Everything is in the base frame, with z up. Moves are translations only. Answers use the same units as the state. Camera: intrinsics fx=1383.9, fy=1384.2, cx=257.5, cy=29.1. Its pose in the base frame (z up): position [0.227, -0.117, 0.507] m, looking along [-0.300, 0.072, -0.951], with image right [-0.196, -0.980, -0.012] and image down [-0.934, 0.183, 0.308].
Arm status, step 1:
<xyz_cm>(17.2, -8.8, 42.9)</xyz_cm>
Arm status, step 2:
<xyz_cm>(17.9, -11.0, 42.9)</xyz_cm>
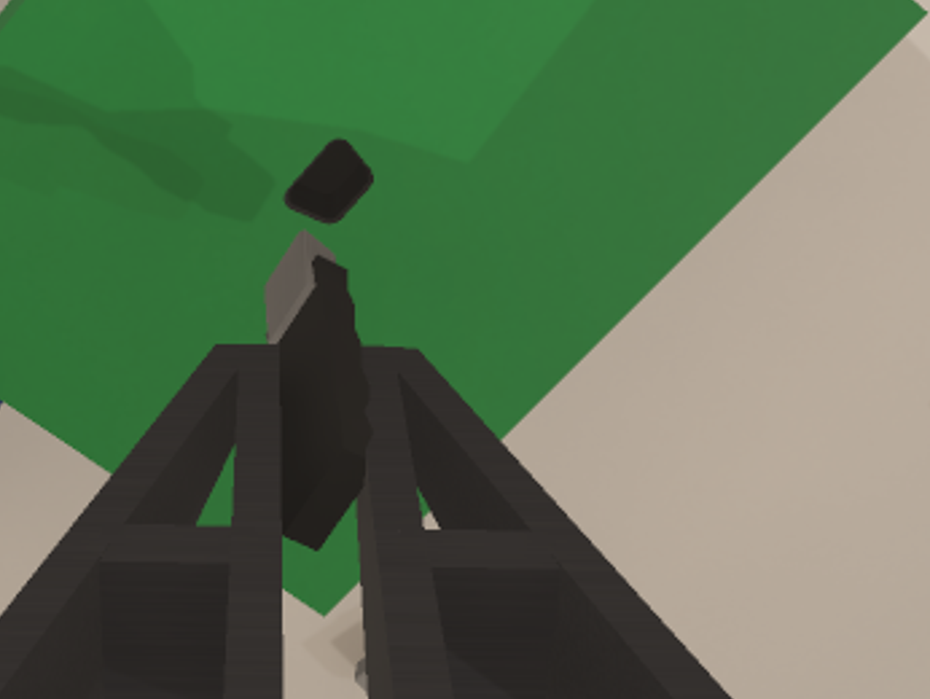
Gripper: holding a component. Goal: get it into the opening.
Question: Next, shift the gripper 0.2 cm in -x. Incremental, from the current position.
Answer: (-0.2, 0.0, 0.0)
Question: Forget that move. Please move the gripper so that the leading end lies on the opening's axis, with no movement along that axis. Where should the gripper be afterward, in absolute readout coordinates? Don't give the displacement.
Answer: (18.3, -11.3, 42.9)
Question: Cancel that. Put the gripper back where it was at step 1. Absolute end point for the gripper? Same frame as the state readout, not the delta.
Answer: (17.2, -8.8, 42.9)
